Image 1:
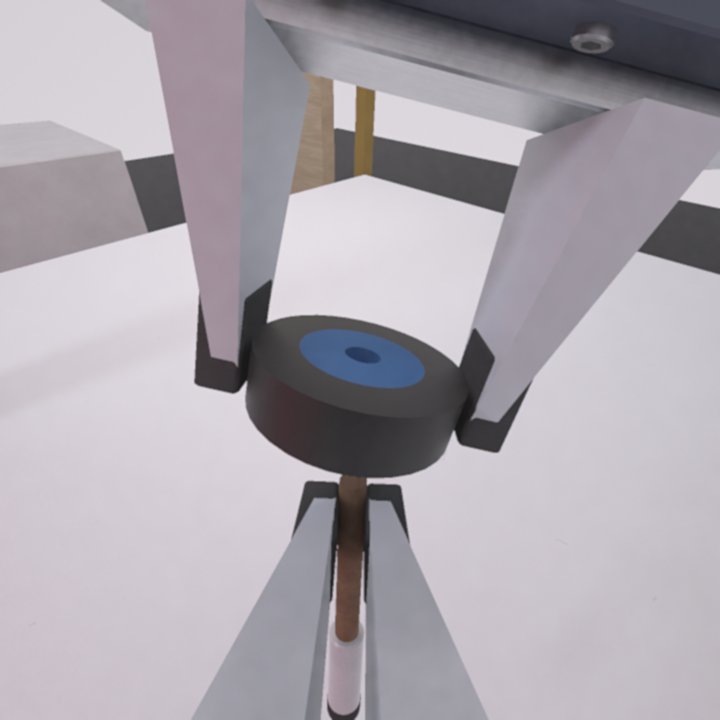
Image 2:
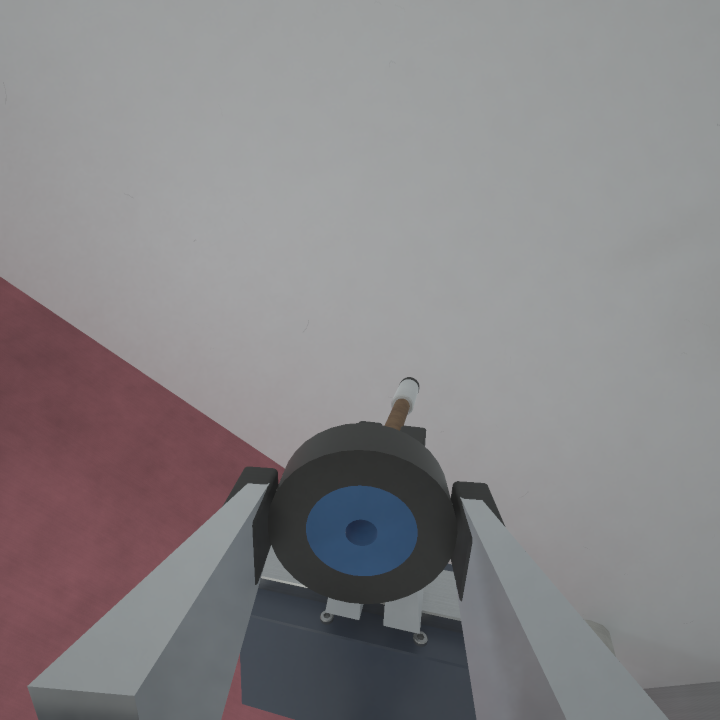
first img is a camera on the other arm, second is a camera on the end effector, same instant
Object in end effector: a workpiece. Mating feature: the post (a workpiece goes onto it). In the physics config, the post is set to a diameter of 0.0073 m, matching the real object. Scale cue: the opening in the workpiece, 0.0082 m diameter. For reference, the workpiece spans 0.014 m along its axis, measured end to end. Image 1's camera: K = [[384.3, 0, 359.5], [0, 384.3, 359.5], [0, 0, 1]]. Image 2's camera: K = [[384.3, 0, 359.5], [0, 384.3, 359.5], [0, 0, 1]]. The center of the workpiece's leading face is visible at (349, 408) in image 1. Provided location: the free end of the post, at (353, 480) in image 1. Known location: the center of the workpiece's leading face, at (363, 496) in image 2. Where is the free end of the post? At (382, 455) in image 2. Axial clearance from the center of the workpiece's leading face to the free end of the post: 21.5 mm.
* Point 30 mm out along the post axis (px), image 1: (357, 371)
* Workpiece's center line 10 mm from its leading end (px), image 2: (362, 521)
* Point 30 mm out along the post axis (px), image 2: (362, 505)
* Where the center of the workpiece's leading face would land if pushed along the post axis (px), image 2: (377, 462)
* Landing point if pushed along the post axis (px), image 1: (346, 486)
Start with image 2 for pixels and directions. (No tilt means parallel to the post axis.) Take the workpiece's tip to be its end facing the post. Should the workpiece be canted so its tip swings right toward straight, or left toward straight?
Right
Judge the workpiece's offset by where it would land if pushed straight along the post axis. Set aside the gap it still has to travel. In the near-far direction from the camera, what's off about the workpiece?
It's too far from the camera.
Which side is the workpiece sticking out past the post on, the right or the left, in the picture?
left
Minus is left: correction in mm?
0.8 mm
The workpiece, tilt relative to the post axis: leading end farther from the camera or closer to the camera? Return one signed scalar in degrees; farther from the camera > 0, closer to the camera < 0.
-3
